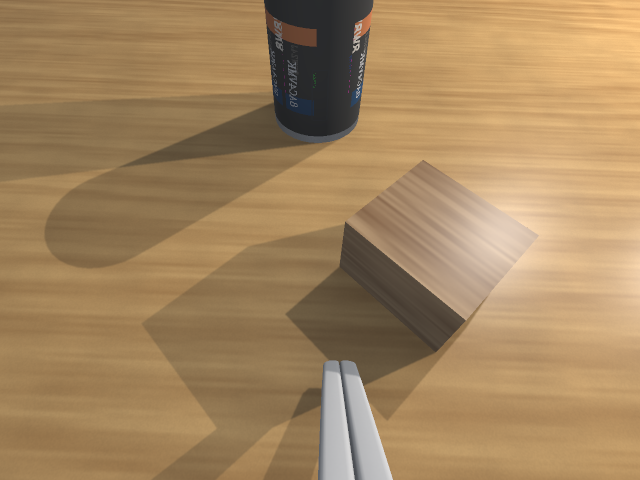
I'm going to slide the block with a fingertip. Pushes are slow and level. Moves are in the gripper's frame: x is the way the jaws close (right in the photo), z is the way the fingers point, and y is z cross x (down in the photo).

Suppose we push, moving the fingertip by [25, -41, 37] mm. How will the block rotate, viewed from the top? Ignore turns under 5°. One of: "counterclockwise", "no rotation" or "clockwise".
clockwise
